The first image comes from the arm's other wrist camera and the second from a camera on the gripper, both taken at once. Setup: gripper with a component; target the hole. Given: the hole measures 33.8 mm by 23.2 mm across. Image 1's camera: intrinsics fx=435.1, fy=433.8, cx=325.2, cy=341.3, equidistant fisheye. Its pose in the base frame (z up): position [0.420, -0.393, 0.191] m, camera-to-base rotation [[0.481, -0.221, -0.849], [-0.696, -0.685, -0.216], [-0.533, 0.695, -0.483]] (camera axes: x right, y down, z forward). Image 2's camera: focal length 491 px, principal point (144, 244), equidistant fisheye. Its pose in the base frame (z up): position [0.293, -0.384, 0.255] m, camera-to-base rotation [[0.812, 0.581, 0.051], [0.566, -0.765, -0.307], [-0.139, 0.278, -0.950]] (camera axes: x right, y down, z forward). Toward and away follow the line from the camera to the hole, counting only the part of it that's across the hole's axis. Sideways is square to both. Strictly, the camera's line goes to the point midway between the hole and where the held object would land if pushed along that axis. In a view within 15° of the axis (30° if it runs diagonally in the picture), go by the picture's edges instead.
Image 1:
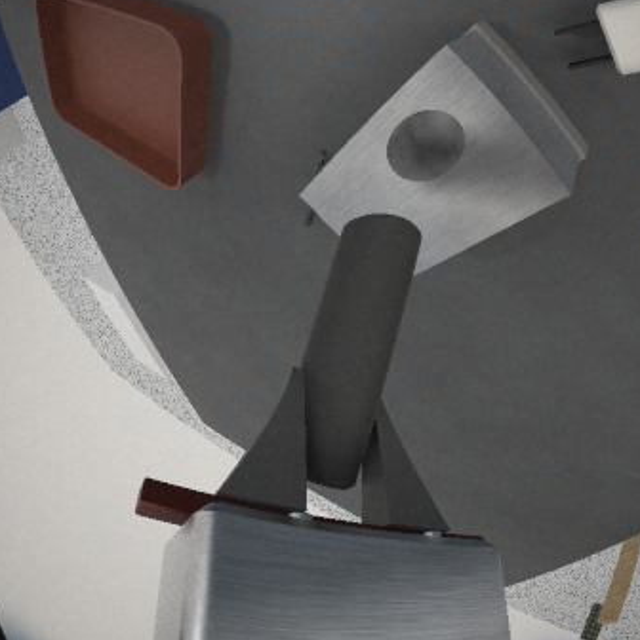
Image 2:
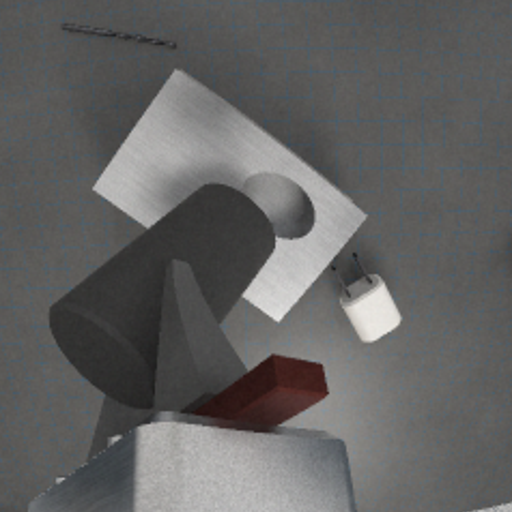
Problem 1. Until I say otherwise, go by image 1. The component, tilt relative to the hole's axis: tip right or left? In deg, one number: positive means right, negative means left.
-23
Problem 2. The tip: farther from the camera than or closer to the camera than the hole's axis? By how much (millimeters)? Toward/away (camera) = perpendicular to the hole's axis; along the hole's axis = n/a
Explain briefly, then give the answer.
Image 1: tip at (381, 233), hole at (424, 147)
Image 2: tip at (235, 221), hole at (278, 206)
Let g be the gap along the axis, d the offset away from image 1's camera, and s the offset to the right in image 1
s ≈ 8.5 mm
In image 1 it looks 29.3 mm out along the axis: 0.55 g + 0.84 d - 0.04 s = 29.3
In image 2 it looks -3.5 mm out along the axis: 0.24 g - 0.86 d + 0.46 s = -3.5
Solving: g = 28.6 mm, d = 16.6 mm
=> Farther, 16.6 mm
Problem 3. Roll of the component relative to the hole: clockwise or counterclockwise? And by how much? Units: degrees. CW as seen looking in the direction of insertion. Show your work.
Across its tip, its midline runs from (353, 219) to (406, 246)
Matched to the hole, that would run from (353, 219) to (406, 246)
So it's rolled about 0°
=> 0°
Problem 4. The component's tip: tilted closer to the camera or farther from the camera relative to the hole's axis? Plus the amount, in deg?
Closer, 17°
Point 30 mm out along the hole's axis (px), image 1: (384, 187)
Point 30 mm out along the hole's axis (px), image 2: (289, 224)
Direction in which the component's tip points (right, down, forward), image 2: [0.53, -0.44, 0.72]
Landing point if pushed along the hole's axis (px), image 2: (232, 204)
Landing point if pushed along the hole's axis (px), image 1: (417, 191)
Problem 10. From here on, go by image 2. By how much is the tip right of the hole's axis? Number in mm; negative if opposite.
-18.6
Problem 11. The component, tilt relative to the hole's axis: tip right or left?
Right
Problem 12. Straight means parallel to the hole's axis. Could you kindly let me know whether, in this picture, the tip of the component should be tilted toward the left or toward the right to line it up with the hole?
The tip should be tilted toward the left.
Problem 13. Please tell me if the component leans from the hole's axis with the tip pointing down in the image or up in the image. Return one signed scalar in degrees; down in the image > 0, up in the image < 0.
-13
